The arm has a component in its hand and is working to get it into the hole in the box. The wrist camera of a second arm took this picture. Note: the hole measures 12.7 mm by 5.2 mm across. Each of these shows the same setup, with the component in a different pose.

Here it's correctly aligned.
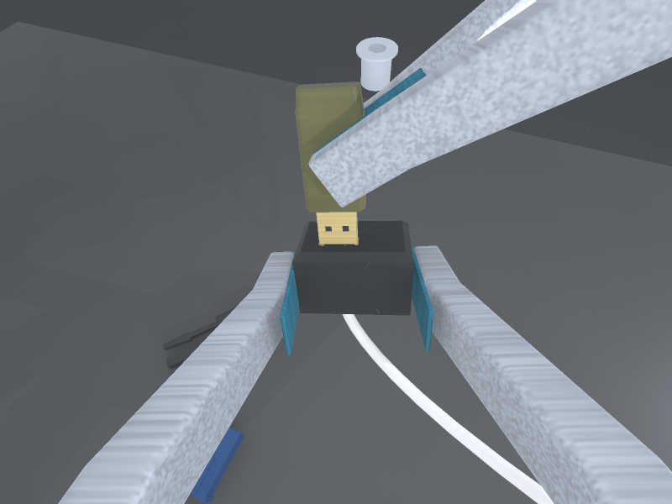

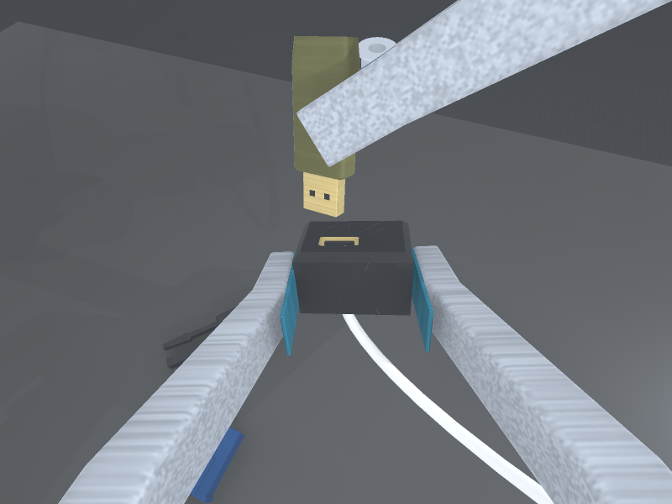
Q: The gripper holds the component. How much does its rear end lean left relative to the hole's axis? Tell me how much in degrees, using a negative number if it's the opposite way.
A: -5.3

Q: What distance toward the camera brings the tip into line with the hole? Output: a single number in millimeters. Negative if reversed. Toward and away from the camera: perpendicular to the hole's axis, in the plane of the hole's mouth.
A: 0.8

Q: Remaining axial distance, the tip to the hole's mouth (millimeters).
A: 10.8 mm

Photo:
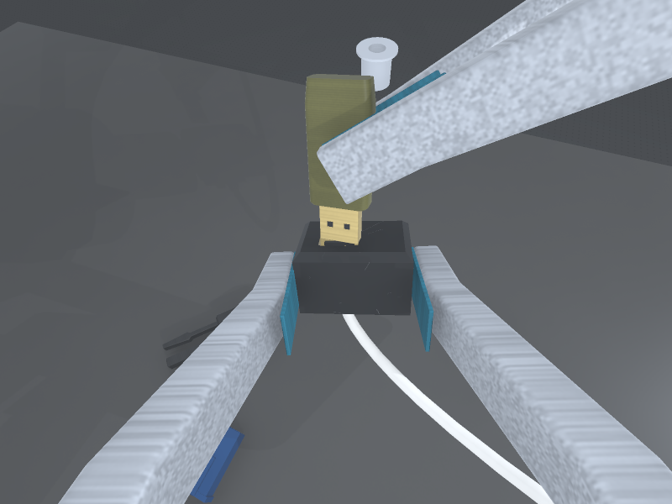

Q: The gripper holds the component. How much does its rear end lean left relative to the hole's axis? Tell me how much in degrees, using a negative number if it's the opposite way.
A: -2.9

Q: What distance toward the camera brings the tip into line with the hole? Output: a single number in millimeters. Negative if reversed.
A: -1.9

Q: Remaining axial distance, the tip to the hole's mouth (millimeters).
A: 2.2 mm

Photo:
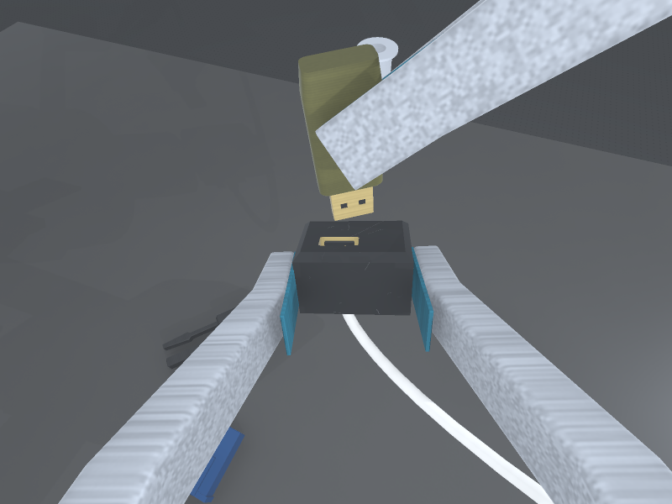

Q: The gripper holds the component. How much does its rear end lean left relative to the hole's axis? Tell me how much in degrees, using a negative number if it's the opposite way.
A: 2.6

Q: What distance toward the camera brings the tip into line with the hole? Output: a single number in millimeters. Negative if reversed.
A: -0.6

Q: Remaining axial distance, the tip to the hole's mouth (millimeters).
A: 10.5 mm

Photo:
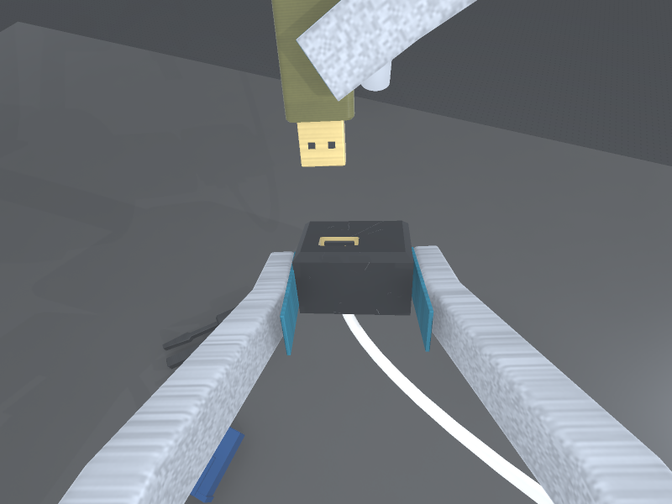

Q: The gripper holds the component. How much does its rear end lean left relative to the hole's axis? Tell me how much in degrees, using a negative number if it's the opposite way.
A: -0.4

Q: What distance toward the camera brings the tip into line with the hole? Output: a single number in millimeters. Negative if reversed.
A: -1.5

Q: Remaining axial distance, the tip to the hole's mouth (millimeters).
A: 26.2 mm

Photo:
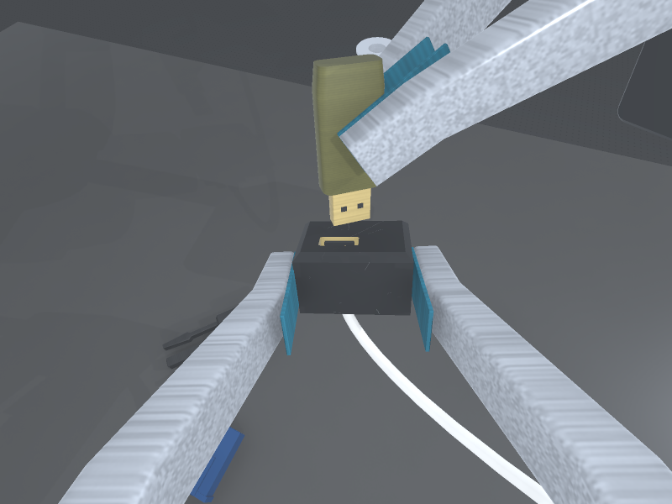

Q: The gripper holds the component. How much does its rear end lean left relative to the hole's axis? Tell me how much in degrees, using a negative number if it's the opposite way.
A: -1.5

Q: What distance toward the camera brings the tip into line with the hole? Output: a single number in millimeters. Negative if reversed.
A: 3.2

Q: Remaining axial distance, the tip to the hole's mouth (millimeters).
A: 6.0 mm

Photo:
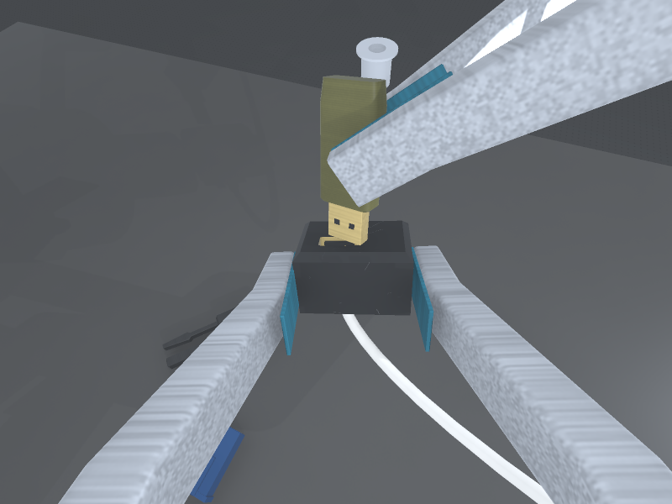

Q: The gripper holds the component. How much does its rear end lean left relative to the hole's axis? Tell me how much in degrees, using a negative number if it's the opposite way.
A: -4.7

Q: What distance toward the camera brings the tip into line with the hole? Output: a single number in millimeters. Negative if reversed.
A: -0.4

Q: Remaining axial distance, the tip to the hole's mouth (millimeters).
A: 1.3 mm

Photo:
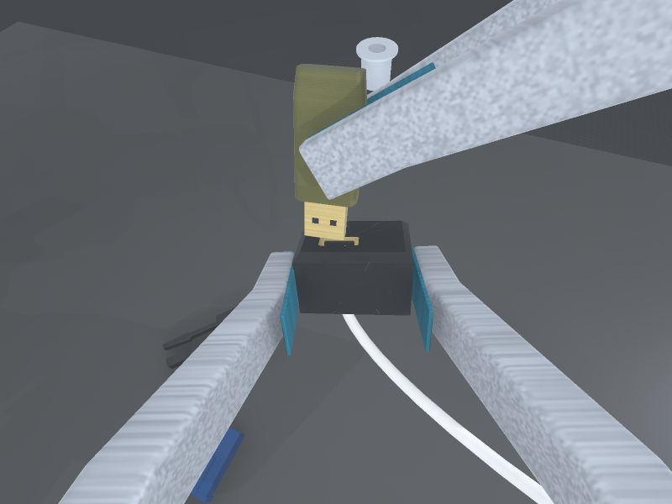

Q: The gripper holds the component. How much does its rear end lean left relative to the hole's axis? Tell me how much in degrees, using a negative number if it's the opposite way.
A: -6.3

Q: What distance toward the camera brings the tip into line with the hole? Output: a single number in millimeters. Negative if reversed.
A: -3.6

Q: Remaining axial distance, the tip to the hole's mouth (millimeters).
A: 4.9 mm
